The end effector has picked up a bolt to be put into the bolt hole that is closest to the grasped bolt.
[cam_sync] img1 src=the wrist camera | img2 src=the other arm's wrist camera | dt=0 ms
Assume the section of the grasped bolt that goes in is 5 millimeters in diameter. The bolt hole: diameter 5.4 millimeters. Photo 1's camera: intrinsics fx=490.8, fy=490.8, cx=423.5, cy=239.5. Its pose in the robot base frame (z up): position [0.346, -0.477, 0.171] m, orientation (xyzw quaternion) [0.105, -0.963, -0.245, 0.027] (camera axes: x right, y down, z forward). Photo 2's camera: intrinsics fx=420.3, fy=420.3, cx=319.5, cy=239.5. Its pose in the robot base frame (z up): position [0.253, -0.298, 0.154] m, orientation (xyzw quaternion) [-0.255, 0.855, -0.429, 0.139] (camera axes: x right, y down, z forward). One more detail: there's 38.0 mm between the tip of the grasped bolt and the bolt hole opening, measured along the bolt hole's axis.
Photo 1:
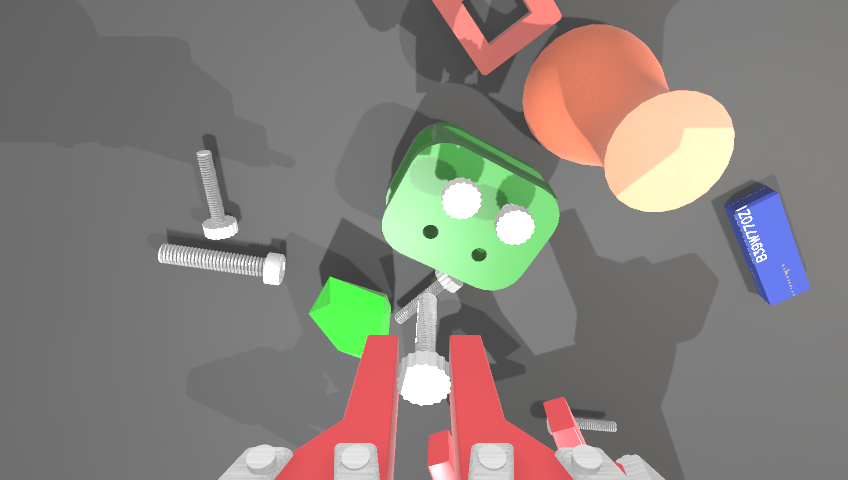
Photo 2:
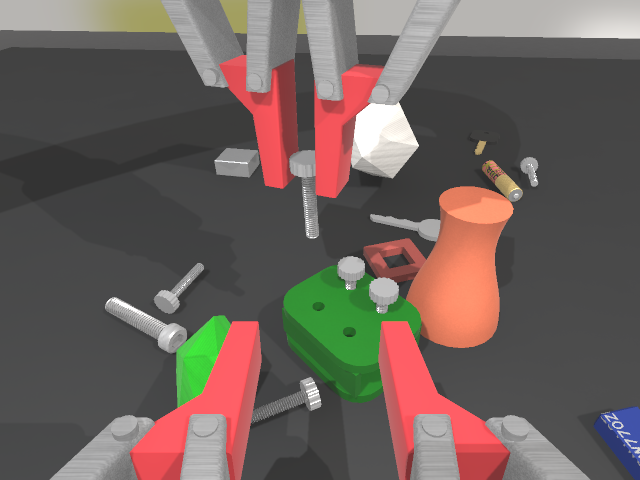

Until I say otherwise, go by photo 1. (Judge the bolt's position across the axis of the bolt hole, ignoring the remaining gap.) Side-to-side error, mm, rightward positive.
-1.3 mm
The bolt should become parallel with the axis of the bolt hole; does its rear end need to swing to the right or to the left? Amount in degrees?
2° right
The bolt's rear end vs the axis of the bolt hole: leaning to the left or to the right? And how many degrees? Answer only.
2° left
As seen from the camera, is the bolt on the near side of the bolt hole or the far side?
far
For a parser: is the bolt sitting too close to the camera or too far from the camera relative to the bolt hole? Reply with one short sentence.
It is too far from the camera.
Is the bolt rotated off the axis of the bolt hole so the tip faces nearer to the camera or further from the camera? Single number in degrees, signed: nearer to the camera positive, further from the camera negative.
0
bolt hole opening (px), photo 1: (430, 231)
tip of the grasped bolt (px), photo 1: (427, 299)
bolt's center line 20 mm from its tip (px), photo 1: (425, 349)
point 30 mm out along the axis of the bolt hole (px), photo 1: (431, 280)
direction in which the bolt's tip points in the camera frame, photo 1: [0.03, -0.48, 0.88]
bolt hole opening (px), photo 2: (318, 306)
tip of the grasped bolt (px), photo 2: (312, 235)
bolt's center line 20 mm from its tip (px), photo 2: (309, 188)
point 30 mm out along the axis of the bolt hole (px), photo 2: (316, 251)
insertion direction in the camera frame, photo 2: [0.02, 0.80, 0.59]
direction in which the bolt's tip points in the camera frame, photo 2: [0.05, 0.81, 0.58]
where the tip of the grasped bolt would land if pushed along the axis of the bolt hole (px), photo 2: (315, 306)
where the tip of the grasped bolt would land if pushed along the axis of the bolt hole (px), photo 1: (426, 234)
